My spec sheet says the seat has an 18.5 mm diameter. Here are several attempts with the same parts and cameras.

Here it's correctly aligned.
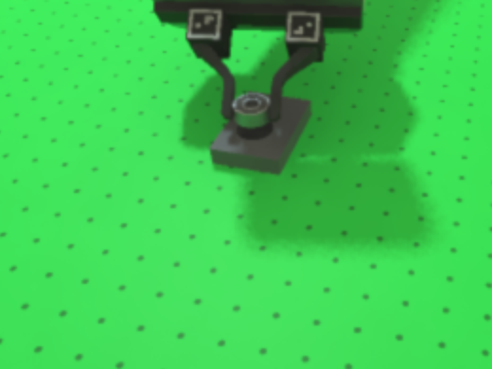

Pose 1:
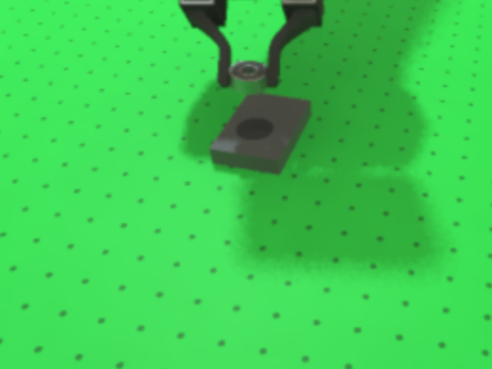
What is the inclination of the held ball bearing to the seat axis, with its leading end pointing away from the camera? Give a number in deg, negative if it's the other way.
1
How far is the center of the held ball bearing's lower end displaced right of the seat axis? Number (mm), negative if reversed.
0

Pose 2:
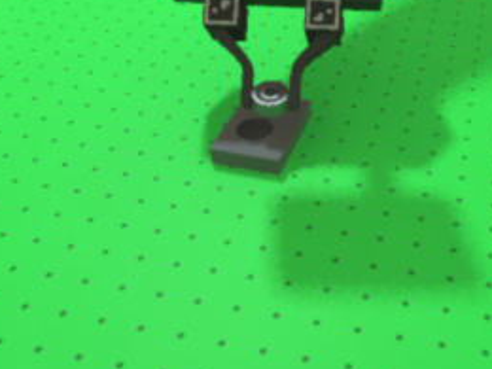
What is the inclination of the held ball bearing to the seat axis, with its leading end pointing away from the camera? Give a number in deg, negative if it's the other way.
9
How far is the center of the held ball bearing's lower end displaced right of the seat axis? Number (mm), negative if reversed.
10

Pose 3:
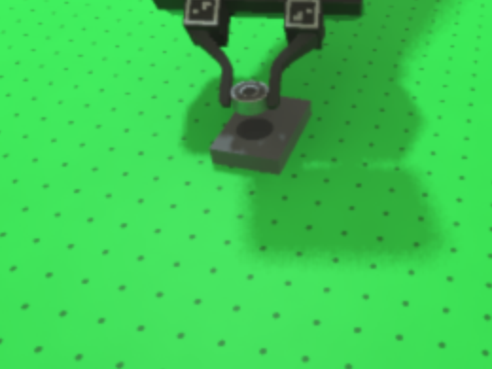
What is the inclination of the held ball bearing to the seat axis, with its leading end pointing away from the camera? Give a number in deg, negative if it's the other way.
0
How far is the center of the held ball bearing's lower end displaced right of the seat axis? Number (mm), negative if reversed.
0

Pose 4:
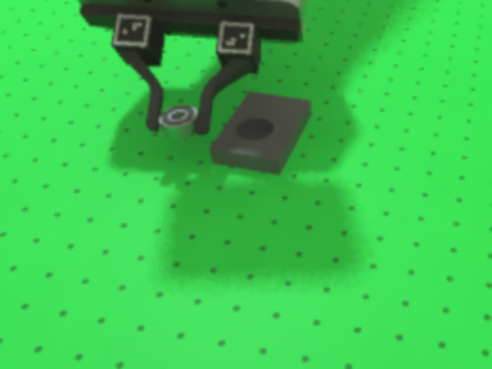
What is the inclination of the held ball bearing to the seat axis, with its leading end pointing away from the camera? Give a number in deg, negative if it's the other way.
-3
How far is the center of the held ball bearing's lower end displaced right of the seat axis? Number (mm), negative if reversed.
-33

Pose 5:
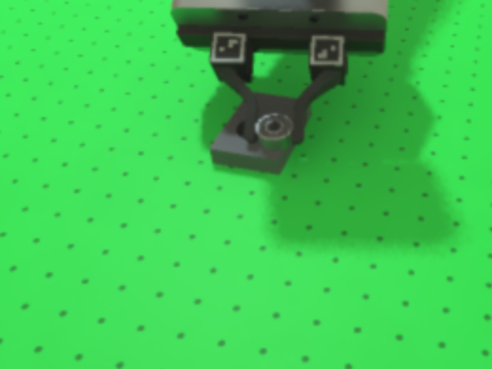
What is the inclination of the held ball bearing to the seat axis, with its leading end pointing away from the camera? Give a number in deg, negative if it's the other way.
7
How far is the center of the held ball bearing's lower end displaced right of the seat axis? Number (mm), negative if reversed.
10

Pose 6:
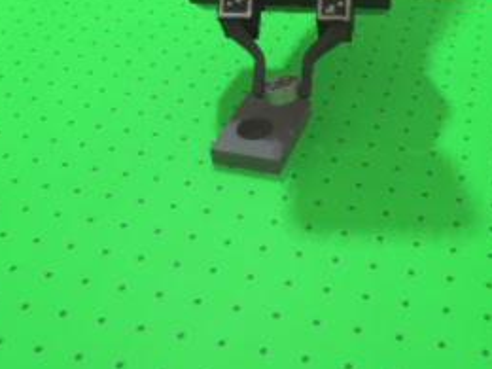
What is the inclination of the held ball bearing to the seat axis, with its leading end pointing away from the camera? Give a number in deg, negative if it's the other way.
-12
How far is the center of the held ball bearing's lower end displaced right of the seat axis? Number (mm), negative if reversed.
17

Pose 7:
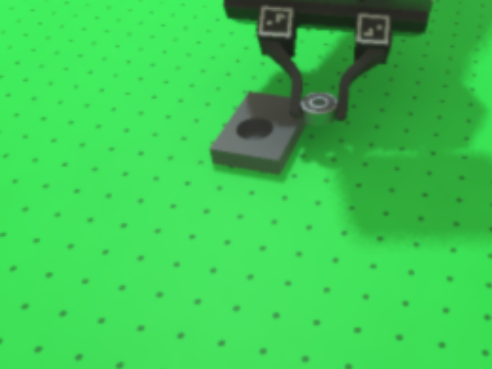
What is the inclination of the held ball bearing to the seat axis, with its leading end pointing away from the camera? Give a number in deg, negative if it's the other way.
0
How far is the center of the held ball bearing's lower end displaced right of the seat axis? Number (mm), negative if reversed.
32
